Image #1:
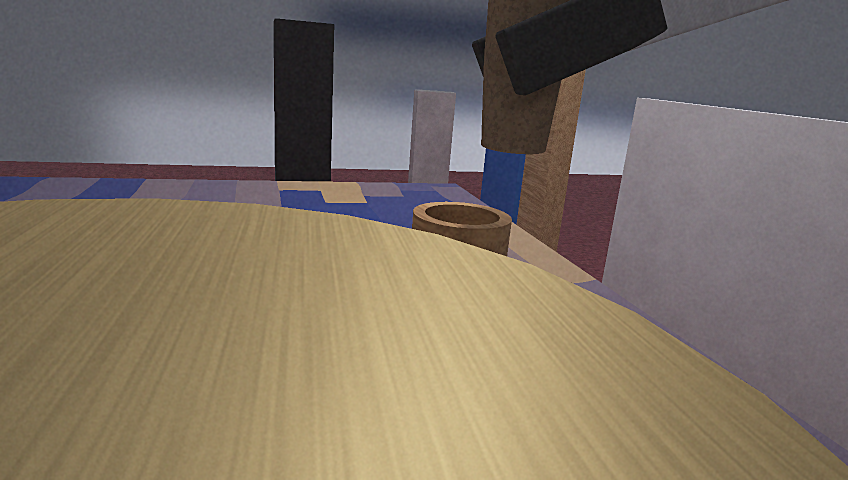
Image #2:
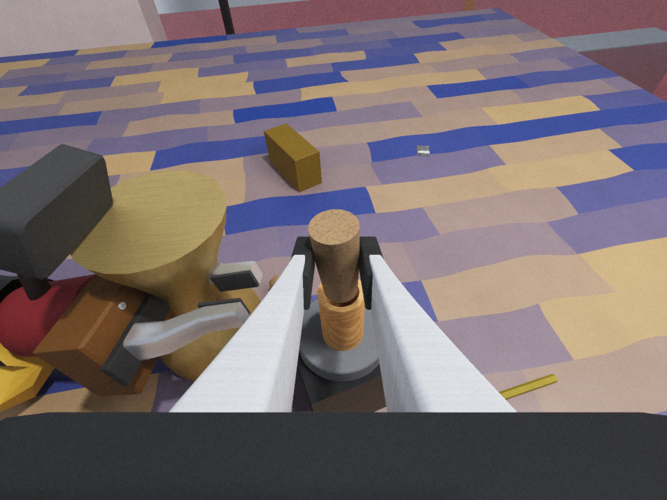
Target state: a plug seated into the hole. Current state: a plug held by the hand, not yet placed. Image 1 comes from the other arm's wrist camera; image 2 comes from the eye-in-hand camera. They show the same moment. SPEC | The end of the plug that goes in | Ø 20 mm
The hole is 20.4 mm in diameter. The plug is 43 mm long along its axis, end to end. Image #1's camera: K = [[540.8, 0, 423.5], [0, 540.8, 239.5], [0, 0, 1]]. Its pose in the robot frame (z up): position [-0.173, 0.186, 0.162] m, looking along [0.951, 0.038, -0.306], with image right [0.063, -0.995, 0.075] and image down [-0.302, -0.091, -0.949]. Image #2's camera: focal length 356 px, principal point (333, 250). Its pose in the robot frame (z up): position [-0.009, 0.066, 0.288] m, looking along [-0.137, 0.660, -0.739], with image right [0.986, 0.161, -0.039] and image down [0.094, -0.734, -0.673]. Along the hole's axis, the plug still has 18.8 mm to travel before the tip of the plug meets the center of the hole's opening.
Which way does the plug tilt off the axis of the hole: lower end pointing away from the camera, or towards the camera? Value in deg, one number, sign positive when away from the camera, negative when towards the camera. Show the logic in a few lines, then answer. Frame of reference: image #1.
If it were straight, the plug would be seen about 83° from end-on
It's seen about 80° from end-on
Its upper end leans 83 - 80 = 3° towards the camera, so its lower end points away from the camera
=> +3

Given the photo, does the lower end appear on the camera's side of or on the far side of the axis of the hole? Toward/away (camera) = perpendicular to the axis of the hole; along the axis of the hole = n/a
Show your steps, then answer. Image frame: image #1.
Image #1: lower end at (513, 147), hole at (462, 214)
Image #2: lower end at (340, 288), hole at (341, 291)
Let g be the gap along the axis, d the offset away from image #1's camera, and s the offset to the right in image #1
s ≈ 11.4 mm
In image #1 it looks 18.8 mm out along the axis: 0.97 g + 0.25 d - 0.01 s = 18.8
In image #2 it looks -0.2 mm across the axis (right is positive): 0.97 d - 0.25 s = -0.2
Solving: g = 18.8 mm, d = 2.7 mm
=> Far side
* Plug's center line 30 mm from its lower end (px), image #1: (528, 25)
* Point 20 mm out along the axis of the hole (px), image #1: (469, 140)
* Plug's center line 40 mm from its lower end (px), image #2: (334, 231)
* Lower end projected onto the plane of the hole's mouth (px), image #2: (341, 309)
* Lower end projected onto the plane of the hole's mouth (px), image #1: (504, 216)

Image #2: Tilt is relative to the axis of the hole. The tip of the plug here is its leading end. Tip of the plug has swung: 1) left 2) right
2

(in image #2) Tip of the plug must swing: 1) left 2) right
1
